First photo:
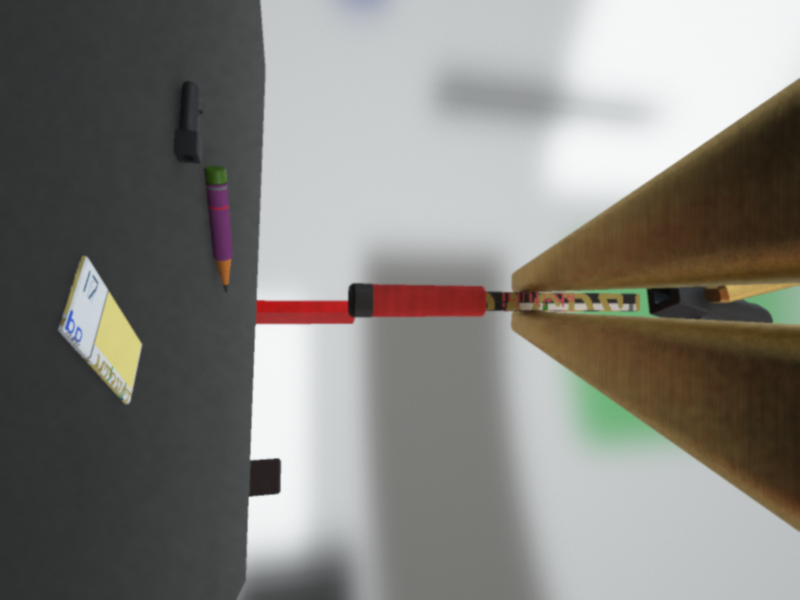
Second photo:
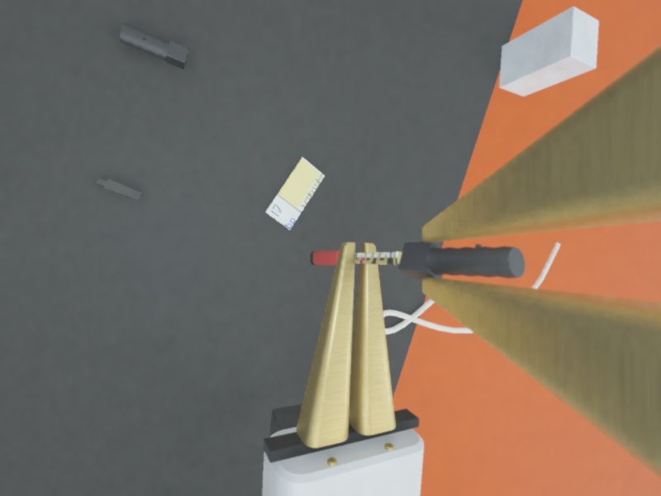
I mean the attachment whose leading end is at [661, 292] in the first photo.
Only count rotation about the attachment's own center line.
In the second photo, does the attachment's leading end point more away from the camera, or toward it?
away
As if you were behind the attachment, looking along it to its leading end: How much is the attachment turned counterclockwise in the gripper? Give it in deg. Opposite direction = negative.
-22.0
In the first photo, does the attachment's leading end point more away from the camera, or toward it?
toward
